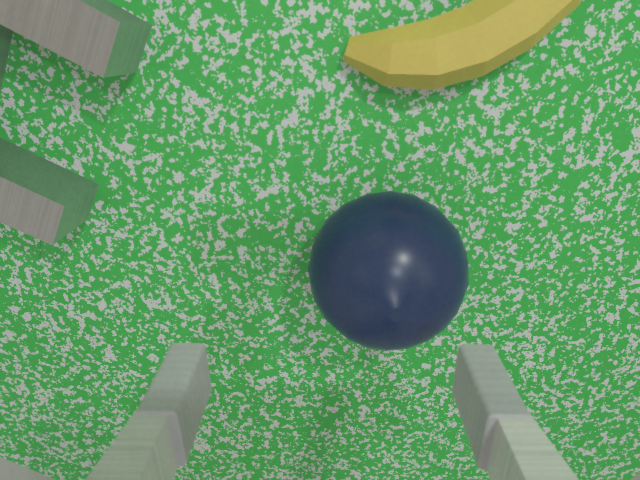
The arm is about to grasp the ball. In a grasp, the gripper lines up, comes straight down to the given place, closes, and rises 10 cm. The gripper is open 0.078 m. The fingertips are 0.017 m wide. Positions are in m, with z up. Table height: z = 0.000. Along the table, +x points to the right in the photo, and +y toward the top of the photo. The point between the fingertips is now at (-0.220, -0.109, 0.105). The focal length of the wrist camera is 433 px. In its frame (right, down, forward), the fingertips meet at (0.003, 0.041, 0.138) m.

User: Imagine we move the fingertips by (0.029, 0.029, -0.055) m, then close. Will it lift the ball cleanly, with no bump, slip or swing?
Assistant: No.

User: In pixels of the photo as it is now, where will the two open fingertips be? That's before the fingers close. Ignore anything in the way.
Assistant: (306, 218) and (500, 218)

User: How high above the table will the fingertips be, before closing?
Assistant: 0.049 m

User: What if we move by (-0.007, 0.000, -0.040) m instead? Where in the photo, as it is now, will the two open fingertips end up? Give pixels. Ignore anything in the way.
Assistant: (218, 299) and (411, 299)

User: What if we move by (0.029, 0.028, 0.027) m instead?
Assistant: (287, 356) and (625, 358)

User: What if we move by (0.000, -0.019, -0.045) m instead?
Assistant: (240, 330) and (421, 331)

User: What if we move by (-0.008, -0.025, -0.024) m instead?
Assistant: (211, 375) and (410, 376)

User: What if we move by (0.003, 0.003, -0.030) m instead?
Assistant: (235, 306) and (441, 307)

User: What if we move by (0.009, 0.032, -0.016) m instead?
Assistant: (239, 257) and (483, 257)

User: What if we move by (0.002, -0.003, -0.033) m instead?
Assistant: (236, 315) and (436, 316)

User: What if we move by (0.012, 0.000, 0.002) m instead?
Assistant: (245, 371) and (494, 373)
